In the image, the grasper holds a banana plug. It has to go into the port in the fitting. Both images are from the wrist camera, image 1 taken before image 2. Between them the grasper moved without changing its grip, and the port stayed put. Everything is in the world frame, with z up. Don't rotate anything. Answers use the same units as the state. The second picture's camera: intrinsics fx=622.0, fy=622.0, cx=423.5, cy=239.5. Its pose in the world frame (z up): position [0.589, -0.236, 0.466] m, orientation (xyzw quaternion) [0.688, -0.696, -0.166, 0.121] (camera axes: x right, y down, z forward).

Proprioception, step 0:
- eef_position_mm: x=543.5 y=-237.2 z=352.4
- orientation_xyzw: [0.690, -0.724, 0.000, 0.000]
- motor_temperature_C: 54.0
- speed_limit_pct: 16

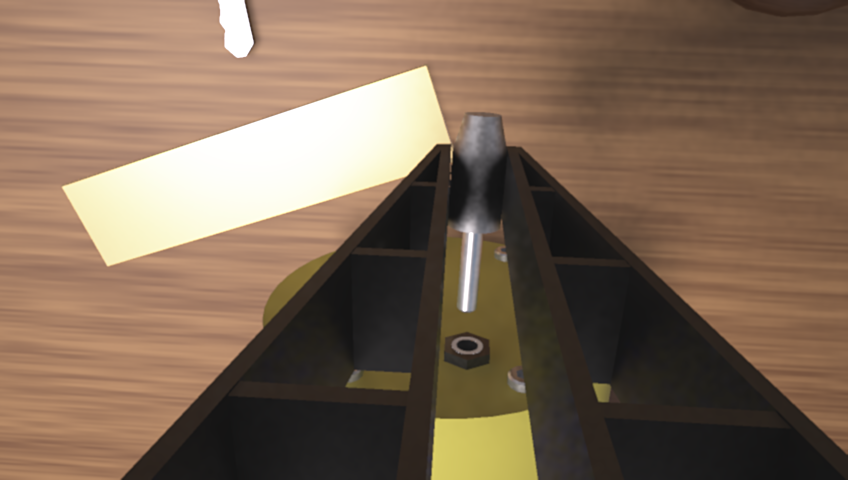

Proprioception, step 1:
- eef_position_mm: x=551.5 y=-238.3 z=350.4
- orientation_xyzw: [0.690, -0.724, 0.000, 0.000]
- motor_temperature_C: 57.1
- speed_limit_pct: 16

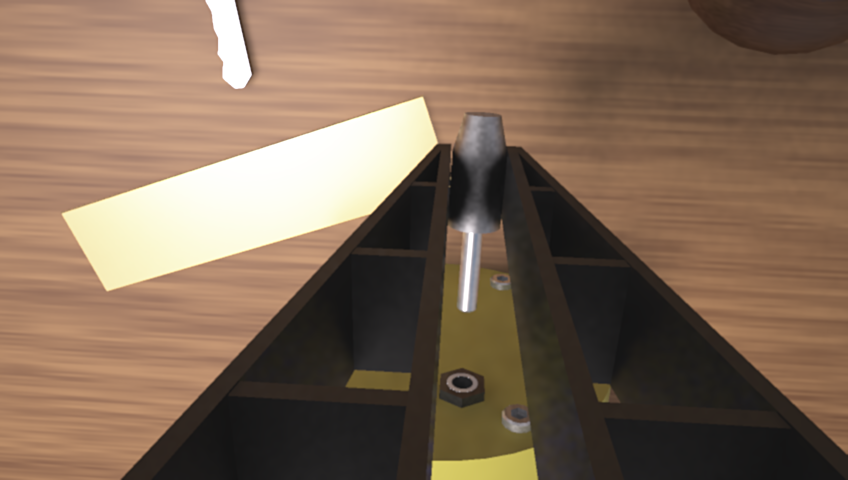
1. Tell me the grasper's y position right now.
-238.3
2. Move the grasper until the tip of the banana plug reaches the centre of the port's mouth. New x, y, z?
x=533.6 y=-237.4 z=350.4
